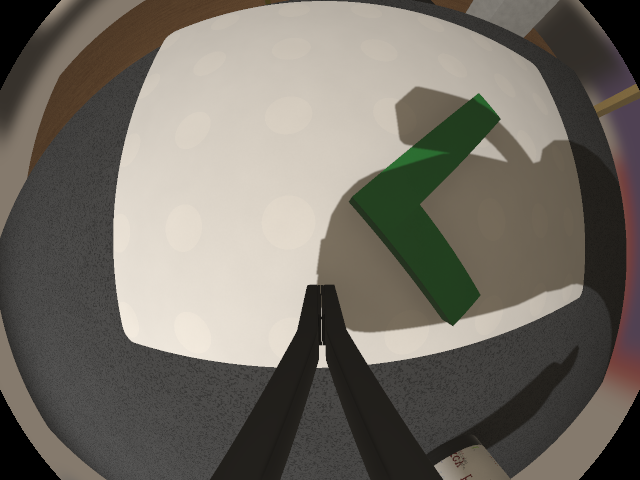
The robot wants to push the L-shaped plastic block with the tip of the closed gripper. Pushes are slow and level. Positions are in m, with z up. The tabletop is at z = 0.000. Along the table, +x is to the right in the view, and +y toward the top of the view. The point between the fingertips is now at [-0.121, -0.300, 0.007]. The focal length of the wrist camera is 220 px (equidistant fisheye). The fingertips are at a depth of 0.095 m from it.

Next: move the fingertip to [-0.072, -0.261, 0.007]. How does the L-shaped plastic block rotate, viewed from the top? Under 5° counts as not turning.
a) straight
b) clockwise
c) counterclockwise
a

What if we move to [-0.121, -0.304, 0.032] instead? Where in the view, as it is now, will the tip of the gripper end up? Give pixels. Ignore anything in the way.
[321, 329]
